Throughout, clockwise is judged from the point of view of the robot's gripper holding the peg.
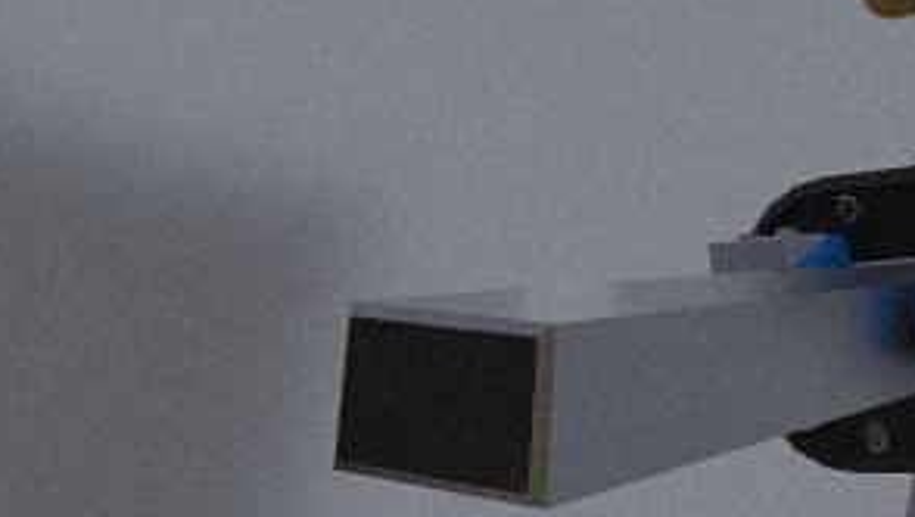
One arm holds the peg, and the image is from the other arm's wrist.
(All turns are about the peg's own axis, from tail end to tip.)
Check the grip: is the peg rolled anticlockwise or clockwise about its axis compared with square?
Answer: Anticlockwise

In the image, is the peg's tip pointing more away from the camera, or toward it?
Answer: Toward

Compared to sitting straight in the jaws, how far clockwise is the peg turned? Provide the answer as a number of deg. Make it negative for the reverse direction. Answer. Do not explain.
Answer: -8
